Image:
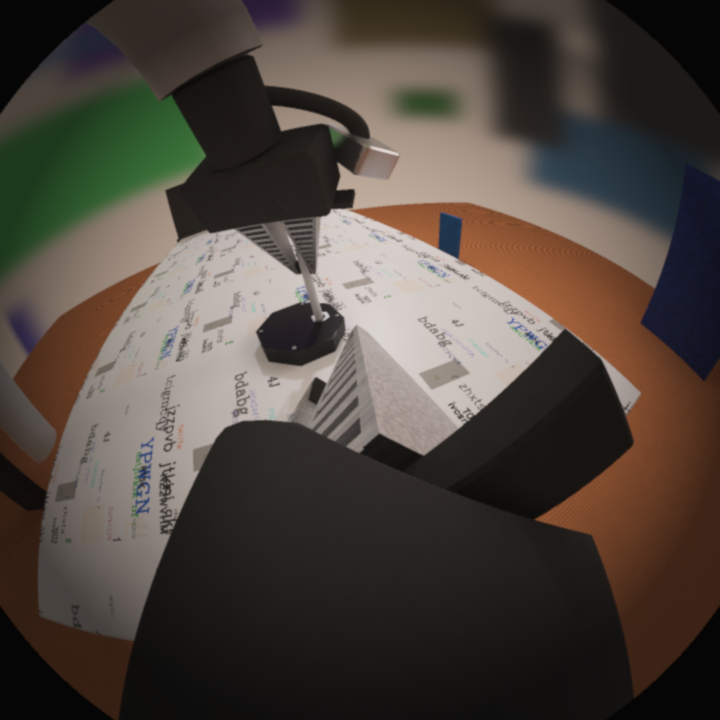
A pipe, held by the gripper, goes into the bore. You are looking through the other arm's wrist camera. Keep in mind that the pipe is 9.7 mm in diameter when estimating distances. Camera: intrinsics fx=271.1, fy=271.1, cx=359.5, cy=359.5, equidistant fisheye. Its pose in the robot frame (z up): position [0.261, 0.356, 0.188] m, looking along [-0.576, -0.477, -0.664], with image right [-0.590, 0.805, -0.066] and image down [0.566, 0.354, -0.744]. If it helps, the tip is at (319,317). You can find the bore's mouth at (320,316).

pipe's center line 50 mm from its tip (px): (308,280)
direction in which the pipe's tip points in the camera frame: [0.14, 0.69, 0.71]
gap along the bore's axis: 0.17 cm
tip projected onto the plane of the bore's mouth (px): (319,318)

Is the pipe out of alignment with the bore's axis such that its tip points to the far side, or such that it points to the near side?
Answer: far side

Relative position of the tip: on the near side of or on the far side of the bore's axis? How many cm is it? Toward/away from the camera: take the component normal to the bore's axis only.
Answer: Can't tell exactly from this view: somewhere between 0.70 cm to the near side and 0.30 cm to the far side. A closer look or another angle would help.

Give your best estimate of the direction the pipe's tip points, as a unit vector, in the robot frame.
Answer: [-0.10, 0.02, -0.99]

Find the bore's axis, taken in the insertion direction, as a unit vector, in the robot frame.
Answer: [0.00, 0.00, -1.00]

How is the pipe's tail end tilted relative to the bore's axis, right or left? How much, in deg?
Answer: left, 5°

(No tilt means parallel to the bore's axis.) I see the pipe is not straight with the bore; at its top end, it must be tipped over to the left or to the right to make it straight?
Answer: It must be tipped to the right.
